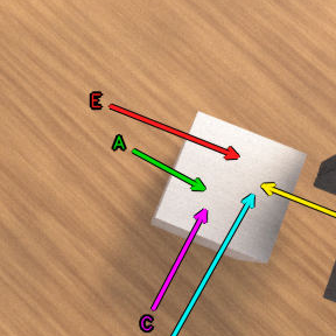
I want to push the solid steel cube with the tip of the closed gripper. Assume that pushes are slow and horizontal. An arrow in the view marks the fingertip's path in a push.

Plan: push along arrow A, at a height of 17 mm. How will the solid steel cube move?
It slides along with almost no turn.
